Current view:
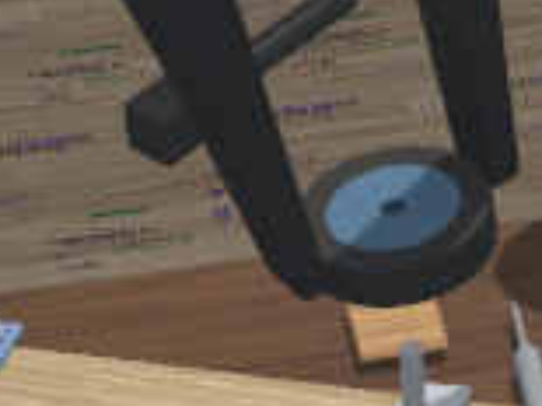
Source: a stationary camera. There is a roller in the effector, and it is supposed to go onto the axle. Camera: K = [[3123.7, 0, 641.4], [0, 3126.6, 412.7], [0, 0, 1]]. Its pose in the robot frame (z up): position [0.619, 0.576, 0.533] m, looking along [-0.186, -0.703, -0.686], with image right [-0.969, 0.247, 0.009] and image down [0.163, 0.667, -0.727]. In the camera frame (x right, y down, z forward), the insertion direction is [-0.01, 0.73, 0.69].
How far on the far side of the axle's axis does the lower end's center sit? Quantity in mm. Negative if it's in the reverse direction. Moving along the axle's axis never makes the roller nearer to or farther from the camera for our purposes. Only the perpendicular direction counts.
1.5
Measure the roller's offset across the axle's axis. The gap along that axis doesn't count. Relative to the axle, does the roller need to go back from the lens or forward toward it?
Forward toward the lens, 1.5 mm.
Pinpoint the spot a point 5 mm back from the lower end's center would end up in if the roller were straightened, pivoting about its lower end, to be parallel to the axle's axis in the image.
(400, 225)
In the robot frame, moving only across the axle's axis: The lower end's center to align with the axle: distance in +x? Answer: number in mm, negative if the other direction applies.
-0.5
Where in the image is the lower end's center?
(401, 246)
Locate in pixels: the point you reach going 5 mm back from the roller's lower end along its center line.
(397, 225)
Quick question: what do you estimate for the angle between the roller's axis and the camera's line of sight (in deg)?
52
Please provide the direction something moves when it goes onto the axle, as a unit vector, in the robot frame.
[0.00, 0.00, -1.00]
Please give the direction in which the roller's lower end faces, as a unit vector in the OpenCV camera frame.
[0.12, 0.74, 0.67]
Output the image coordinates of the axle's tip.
(410, 343)
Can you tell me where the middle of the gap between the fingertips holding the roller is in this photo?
(396, 223)
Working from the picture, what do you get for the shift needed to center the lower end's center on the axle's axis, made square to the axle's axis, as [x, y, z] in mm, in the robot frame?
[-0.5, 1.6, 0.0]
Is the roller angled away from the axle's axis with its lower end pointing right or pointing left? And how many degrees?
7 deg right
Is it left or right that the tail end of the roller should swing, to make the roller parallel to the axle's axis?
right
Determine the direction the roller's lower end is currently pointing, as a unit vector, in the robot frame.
[-0.12, 0.05, -0.99]
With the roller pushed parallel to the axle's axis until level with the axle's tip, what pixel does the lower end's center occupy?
(406, 338)
